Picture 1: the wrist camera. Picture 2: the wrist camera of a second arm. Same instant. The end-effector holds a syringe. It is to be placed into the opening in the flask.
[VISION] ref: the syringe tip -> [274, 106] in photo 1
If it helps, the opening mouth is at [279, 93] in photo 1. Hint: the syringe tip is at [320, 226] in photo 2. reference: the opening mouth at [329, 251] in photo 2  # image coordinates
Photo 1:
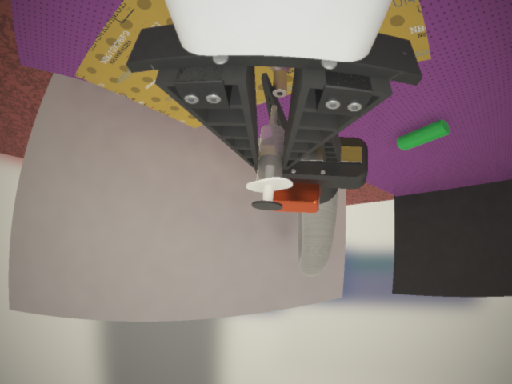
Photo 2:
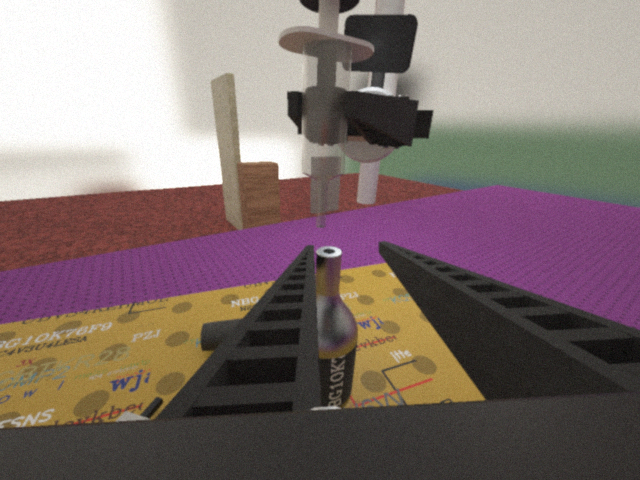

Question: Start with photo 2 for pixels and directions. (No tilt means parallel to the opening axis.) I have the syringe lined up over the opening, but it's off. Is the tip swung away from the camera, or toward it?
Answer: Toward the camera.

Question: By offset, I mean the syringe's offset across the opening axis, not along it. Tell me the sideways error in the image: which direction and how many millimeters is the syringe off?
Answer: Left, 4 mm
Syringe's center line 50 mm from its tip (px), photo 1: [270, 161]
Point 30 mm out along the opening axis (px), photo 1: [278, 125]
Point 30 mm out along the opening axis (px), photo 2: [332, 187]
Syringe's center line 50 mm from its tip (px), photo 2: [325, 102]
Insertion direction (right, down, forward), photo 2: [-0.03, 0.92, 0.40]
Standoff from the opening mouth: 12 mm
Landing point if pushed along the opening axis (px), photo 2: [319, 251]
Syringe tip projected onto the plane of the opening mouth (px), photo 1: [274, 94]
